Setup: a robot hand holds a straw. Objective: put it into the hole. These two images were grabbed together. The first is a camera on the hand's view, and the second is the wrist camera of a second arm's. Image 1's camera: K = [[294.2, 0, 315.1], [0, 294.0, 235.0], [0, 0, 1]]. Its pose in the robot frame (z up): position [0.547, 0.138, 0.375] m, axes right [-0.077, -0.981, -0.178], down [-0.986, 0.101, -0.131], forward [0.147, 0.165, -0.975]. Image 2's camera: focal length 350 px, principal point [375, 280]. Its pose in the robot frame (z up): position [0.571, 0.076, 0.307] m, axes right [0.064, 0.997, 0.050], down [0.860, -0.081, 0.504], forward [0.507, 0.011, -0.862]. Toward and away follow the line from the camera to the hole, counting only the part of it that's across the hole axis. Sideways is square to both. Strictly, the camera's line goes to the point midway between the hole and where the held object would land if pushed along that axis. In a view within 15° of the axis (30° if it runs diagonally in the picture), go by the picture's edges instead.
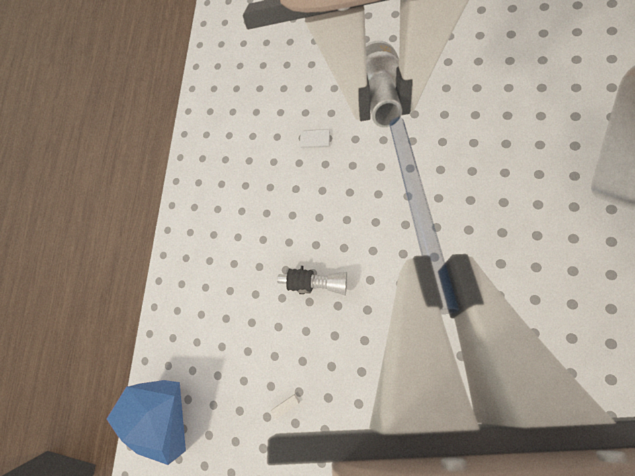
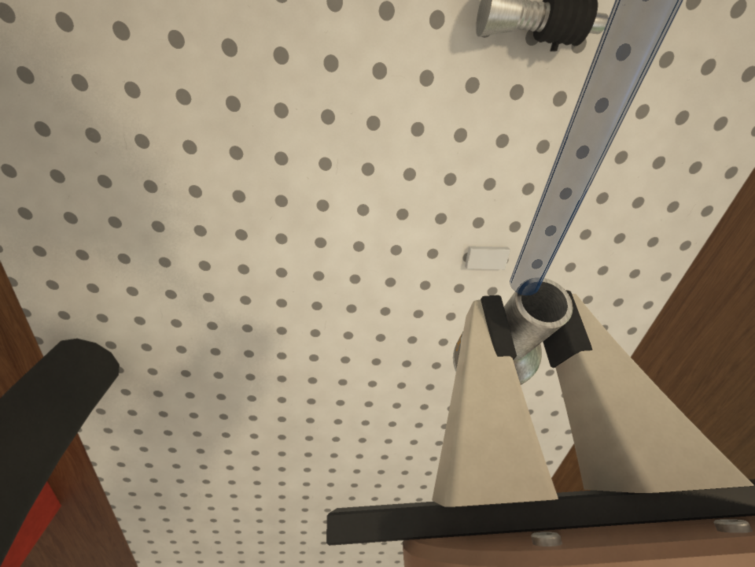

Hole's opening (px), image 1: [387, 114]
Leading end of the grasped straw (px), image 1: [396, 123]
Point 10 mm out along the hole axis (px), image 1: [389, 125]
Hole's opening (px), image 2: [544, 301]
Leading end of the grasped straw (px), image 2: [524, 284]
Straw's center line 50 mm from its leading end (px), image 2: [607, 92]
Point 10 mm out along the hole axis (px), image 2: [560, 284]
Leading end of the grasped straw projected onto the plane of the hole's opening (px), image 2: [522, 286]
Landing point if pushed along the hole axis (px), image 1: [396, 121]

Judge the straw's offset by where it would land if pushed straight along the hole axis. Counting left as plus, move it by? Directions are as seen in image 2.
-6.7 mm

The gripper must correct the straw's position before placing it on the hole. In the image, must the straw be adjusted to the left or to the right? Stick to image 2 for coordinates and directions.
To the right

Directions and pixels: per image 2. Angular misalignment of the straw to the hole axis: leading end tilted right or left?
Right

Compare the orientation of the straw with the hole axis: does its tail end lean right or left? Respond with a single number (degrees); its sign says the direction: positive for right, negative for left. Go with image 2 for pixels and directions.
-9

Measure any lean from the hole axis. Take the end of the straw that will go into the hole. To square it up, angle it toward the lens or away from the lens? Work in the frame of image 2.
Away from the lens
